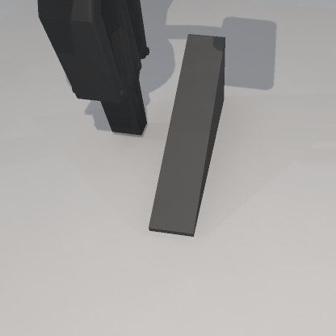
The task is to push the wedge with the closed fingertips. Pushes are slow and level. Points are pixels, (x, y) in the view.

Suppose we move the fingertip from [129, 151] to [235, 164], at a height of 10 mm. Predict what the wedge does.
It slides, and turns counterclockwise by about 50° (seen from above).
